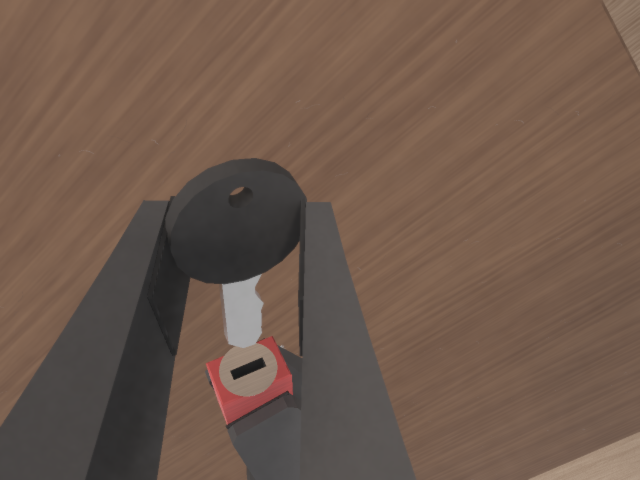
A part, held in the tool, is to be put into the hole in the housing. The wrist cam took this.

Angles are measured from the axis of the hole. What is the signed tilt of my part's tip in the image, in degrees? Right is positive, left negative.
-3.9°
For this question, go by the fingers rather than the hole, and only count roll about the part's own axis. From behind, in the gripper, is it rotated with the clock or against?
against
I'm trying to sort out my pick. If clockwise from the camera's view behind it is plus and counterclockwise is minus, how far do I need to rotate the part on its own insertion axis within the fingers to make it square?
25.0°
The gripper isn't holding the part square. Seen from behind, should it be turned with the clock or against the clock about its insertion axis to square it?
It should be turned with the clock.
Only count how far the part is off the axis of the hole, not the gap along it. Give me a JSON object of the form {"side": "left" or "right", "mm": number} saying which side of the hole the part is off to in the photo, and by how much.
{"side": "right", "mm": 1}
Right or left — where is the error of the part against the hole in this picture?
Right
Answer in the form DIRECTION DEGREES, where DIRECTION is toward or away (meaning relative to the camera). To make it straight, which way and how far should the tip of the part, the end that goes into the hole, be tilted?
away 7.0
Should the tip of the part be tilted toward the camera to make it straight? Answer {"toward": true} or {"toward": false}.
{"toward": false}
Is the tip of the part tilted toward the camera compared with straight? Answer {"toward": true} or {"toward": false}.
{"toward": true}
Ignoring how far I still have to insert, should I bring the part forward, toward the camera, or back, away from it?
I should bring it back.
